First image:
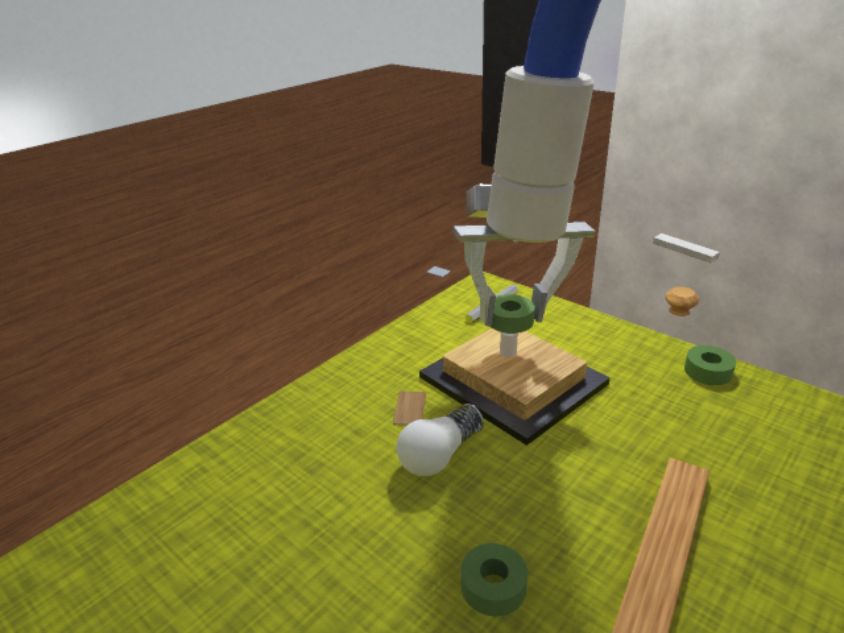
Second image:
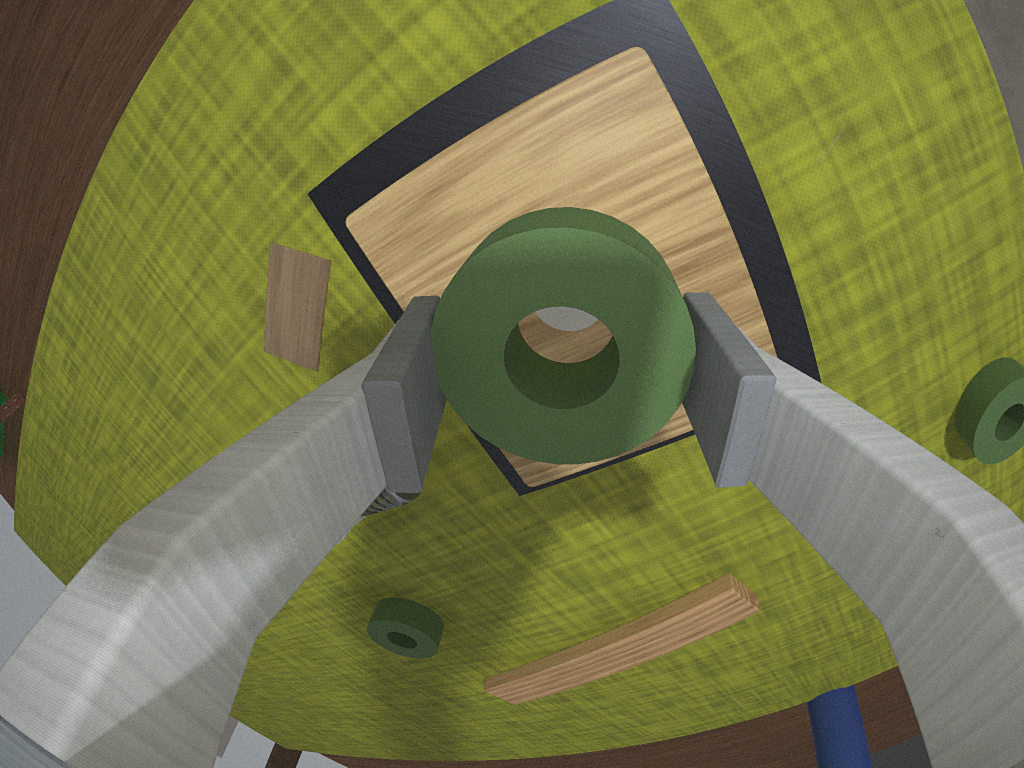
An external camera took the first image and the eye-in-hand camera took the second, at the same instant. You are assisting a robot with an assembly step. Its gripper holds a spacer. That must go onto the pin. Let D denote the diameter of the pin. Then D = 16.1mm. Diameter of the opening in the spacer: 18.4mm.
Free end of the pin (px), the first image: (509, 331)
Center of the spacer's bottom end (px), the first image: (510, 321)
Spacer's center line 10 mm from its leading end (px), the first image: (510, 311)
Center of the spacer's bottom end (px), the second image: (566, 319)
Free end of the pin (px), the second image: (568, 295)
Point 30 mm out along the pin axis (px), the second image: (558, 365)
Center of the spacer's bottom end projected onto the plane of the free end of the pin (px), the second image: (569, 297)
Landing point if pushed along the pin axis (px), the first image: (509, 331)
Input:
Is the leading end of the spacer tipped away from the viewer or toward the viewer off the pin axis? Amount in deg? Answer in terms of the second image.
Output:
0 degrees
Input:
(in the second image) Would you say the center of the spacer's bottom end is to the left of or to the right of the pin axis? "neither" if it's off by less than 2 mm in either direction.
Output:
neither
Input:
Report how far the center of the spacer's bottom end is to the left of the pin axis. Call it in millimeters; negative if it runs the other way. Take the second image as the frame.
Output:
0
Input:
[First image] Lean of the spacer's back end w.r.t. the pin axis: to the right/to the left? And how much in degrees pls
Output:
0 degrees
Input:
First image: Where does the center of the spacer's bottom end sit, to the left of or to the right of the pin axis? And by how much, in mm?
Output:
0 mm
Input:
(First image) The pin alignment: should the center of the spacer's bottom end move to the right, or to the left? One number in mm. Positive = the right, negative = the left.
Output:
0
